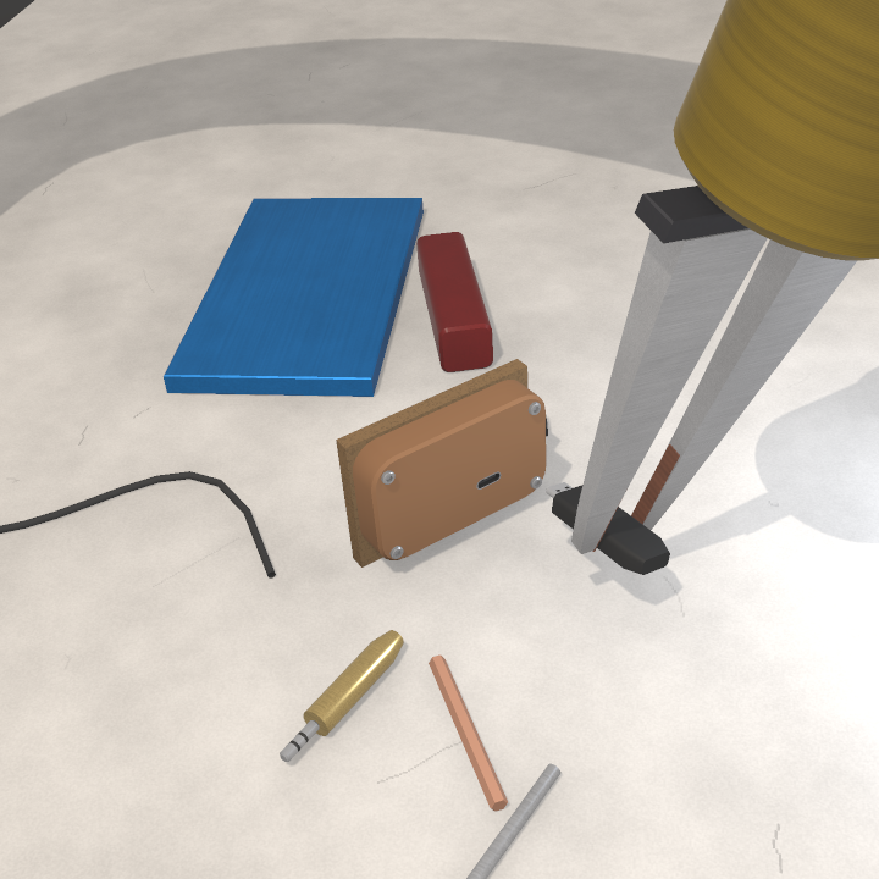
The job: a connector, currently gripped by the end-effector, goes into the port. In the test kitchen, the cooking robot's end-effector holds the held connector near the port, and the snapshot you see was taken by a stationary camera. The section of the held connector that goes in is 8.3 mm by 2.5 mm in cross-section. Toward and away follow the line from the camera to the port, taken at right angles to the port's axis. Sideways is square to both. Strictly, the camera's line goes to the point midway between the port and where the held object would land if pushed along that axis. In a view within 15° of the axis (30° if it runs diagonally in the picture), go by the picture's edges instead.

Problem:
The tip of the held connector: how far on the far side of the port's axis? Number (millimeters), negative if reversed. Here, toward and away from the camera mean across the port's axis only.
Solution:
8
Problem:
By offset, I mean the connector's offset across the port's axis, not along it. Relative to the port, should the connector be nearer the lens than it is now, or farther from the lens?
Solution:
Nearer
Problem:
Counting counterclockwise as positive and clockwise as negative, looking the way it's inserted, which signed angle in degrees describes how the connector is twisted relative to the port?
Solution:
-11°
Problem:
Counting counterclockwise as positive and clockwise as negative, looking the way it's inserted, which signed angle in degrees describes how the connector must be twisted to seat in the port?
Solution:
11°
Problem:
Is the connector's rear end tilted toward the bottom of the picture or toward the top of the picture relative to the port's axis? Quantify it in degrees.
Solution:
Up, 1°
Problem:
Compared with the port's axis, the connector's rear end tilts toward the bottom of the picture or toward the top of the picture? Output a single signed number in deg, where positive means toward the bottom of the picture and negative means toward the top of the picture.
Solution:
-1
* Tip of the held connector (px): (555, 487)
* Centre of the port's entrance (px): (488, 480)
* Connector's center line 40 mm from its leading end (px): (641, 552)
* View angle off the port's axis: 50°
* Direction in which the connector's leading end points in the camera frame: [-0.57, -0.45, 0.69]
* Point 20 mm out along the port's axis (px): (526, 512)
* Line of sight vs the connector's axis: 52°
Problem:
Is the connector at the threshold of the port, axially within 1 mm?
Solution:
No
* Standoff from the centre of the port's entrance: 16 mm
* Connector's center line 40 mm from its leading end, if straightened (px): (639, 555)
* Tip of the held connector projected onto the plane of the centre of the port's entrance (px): (524, 462)
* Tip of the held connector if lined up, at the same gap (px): (519, 506)
